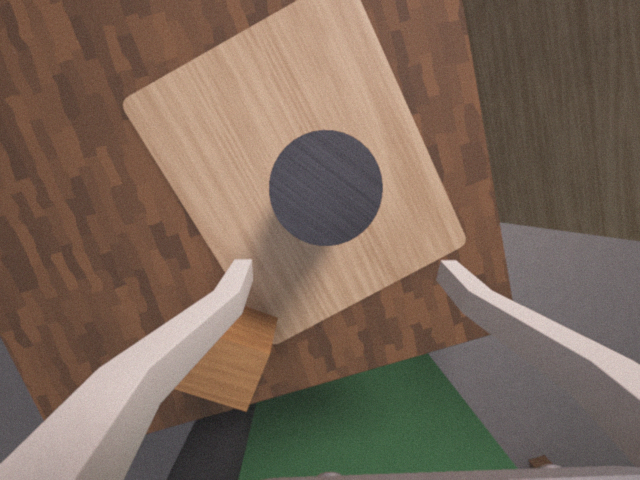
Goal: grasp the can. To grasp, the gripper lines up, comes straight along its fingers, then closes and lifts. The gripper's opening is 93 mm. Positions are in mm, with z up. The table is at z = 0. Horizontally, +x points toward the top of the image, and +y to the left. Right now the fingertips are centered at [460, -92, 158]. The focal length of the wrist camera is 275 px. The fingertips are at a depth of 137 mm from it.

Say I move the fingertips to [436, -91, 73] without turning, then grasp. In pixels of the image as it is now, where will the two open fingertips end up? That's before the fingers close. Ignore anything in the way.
[271, 271] and [385, 271]

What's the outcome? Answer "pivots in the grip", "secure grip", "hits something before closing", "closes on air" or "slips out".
closes on air
